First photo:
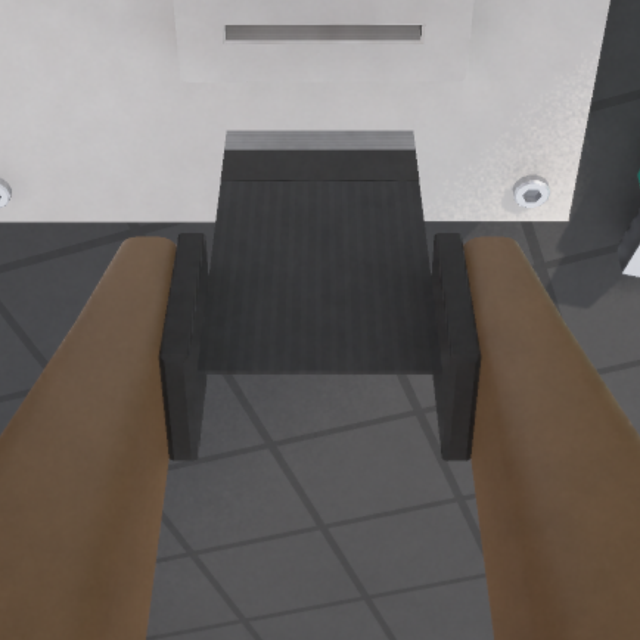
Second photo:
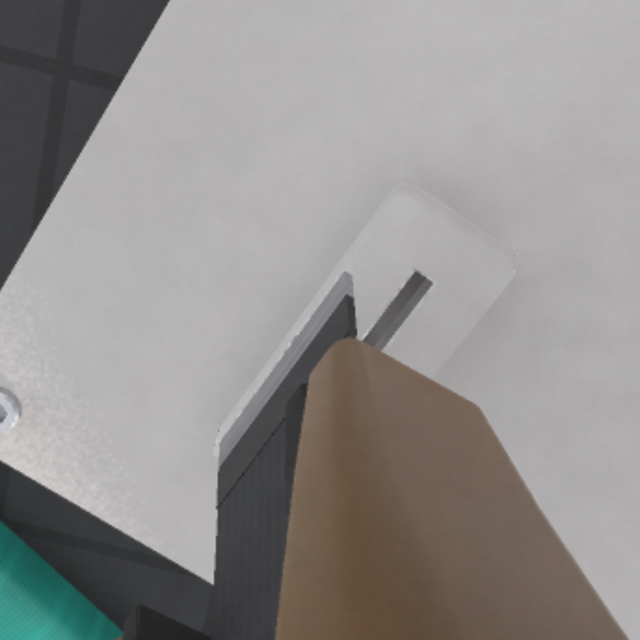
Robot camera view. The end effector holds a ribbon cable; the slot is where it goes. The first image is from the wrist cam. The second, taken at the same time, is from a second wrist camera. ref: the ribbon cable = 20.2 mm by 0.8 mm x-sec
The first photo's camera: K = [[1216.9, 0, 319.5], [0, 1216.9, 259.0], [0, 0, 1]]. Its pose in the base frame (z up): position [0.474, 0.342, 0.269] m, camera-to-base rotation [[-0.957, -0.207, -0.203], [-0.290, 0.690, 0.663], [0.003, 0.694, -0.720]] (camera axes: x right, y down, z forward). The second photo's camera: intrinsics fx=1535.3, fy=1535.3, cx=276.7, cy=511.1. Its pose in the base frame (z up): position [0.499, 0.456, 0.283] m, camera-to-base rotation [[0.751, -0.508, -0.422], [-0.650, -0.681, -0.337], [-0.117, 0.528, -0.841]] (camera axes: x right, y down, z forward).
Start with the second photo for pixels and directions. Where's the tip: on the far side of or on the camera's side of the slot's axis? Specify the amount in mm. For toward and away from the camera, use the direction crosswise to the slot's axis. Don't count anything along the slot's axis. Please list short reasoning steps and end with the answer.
The second photo: tip at (283, 362), slot at (357, 366)
The first photo: tip at (320, 133), slot at (323, 34)
Let g be the gap along the axis, d the offset away from the second photo's camera, and s the offset to the right in the second photo
s ≈ -6.5 mm
In the second photo it looks 0.6 mm out along the axis: 0.45 g + 0.89 d + 0.05 s = 0.6
In the first photo it looks 10.5 mm out along the axis: 0.55 g - 0.31 d - 0.77 s = 10.5
Solving: g = 8.2 mm, d = -3.1 mm
=> 3.1 mm to the camera's side

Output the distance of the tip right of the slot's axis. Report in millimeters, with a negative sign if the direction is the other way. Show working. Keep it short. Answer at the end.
Tip at (283, 362), slot at (357, 366)
Gap along the axis ≈ 8.2 mm
Pushed straight in, it lands at (293, 321)
Its miss has a component of 71.0 px left
Scale that way ≈ 10.95 px/mm
Offset = 71.0 / 10.95 = 6.5 mm
=> -6.5

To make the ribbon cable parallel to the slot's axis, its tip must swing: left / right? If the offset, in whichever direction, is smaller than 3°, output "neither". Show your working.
Tip at (283, 362)
20 mm back along its center line: (284, 497)
If it were straight, that would be at (253, 480)
The difference has a component of 33.4 px right
At about 13.24 px/mm, that's 33.4 / 13.24 = 2.5 mm
Its rear end leans asin(2.5 / 20) = 7° that way, so its tip points left
=> right

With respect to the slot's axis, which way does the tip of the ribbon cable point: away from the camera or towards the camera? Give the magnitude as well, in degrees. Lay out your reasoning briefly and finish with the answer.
If it were straight, the ribbon cable would be seen about 27° from end-on
It's seen about 31° from end-on
Its rear end leans 31 - 27 = 4° away from the camera, so its tip points towards the camera
=> 4° towards
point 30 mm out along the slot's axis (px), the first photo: (325, 218)
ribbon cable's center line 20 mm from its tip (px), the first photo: (320, 239)
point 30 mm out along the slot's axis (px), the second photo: (328, 545)
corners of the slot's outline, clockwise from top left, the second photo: (415, 271), (433, 284), (303, 454), (285, 443)
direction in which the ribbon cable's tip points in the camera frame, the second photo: [0.00, -0.59, 0.81]
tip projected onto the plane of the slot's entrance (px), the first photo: (319, 88)
